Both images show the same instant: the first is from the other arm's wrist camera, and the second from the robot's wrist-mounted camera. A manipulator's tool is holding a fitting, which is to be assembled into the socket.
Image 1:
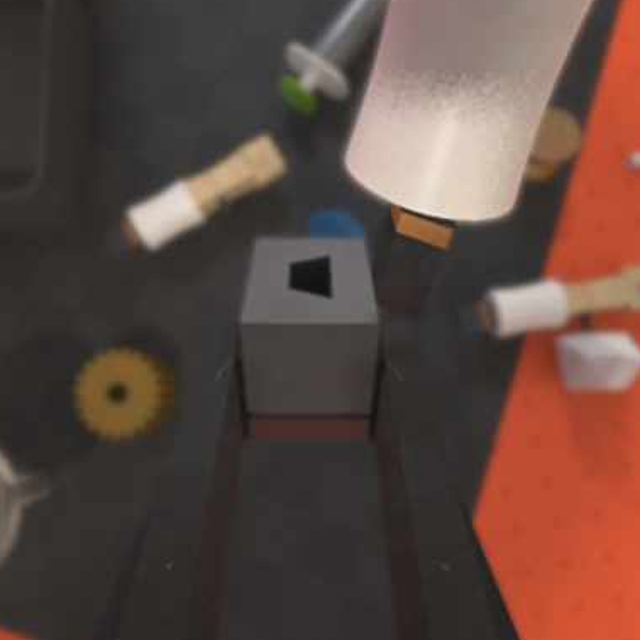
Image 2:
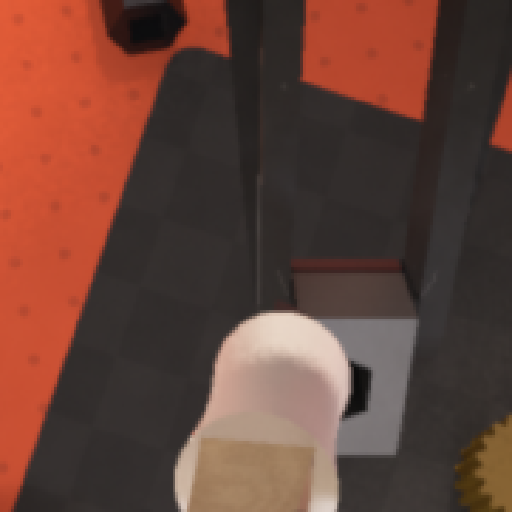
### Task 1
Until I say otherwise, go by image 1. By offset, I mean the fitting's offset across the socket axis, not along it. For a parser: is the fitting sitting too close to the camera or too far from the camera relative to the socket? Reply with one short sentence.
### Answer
It is too close to the camera.
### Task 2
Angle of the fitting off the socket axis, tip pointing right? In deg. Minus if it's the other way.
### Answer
-9.3
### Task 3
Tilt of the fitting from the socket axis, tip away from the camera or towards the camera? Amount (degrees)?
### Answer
away, 3.1°
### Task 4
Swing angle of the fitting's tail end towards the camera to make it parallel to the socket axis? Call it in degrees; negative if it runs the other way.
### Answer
-3.1
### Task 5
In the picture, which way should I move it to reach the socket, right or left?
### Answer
left
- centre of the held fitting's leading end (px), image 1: (391, 290)
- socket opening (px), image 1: (310, 275)
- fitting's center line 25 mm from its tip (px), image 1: (456, 89)
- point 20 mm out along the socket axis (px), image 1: (311, 143)
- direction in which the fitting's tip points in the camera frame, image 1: [-0.16, 0.75, 0.64]
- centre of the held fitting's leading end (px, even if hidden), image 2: (292, 336)
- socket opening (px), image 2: (350, 391)
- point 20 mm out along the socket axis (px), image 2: (363, 460)
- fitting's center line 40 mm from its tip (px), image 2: (259, 473)
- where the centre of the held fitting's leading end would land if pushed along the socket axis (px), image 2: (290, 320)
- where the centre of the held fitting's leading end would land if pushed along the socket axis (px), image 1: (388, 322)
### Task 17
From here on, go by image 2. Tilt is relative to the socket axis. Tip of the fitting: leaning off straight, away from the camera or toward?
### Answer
Away
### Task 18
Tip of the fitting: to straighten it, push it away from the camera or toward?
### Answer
Toward
